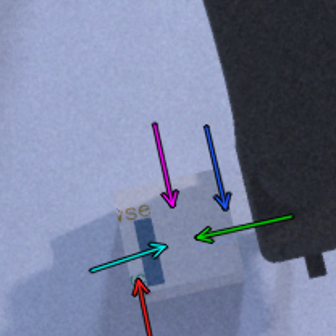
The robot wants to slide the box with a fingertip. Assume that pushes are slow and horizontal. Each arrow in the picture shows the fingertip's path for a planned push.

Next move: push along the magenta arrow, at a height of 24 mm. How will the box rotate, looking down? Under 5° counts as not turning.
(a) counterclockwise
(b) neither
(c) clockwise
b
